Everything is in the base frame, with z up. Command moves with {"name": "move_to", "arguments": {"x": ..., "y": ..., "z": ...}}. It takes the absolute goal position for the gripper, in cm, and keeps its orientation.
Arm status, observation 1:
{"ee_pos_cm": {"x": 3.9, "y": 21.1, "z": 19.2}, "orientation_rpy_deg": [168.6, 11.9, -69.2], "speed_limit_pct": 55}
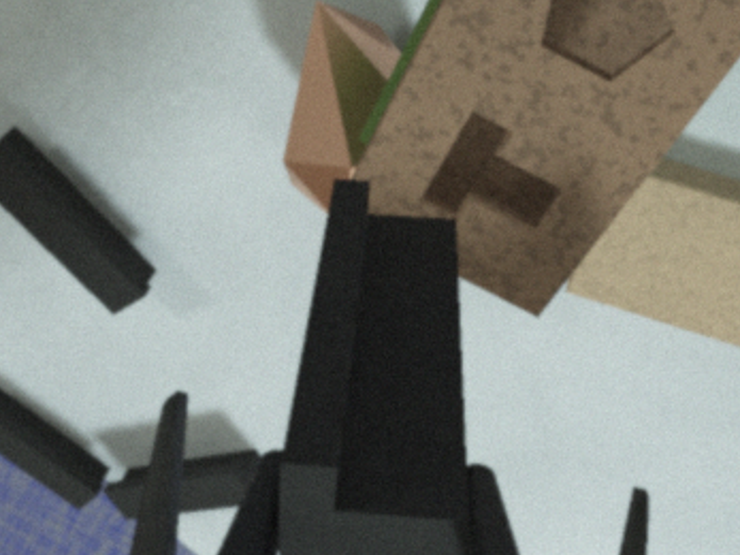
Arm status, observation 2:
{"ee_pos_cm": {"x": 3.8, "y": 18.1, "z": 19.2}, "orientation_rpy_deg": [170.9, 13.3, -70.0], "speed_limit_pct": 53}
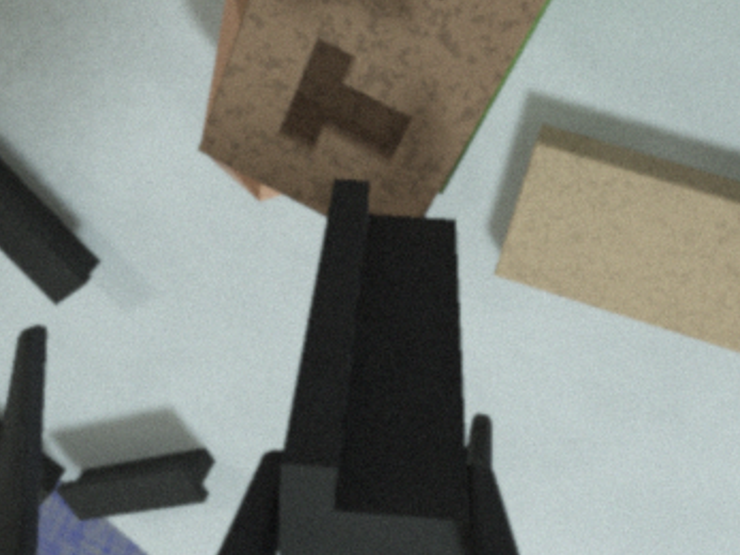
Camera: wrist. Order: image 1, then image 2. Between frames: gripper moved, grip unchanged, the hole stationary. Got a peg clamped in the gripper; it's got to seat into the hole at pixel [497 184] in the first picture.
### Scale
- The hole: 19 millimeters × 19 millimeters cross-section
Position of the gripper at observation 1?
{"x": 3.9, "y": 21.1, "z": 19.2}

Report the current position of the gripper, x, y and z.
{"x": 3.8, "y": 18.1, "z": 19.2}

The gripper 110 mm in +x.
{"name": "move_to", "arguments": {"x": 14.8, "y": 18.1, "z": 19.2}}
